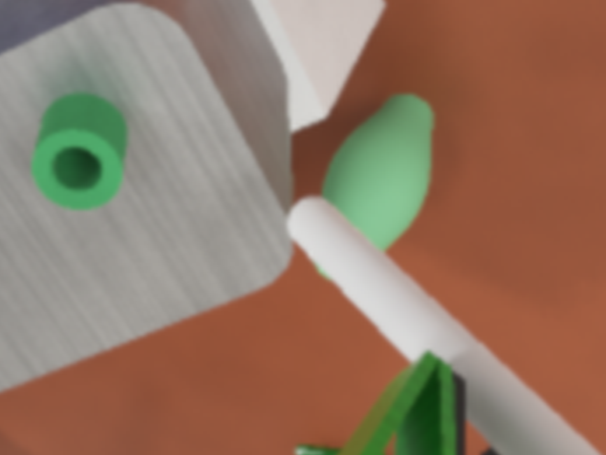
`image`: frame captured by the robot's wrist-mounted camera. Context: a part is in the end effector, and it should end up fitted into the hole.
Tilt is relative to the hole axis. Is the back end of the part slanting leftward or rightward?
It slants rightward.
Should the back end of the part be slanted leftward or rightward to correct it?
It should be slanted leftward.
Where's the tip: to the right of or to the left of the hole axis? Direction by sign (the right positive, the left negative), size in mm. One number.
31.5
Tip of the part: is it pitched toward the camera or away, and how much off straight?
Away, 13°
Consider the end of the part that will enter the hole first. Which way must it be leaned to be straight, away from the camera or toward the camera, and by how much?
Toward the camera, 13°
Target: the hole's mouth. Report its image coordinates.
x=77, y=171
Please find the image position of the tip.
x=309, y=218
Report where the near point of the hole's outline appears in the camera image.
x=77, y=148
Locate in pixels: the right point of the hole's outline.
x=102, y=173
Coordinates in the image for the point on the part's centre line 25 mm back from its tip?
x=382, y=291
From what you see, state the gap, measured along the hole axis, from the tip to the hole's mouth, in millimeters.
7.6
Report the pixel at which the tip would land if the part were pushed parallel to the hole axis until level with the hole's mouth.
x=307, y=188
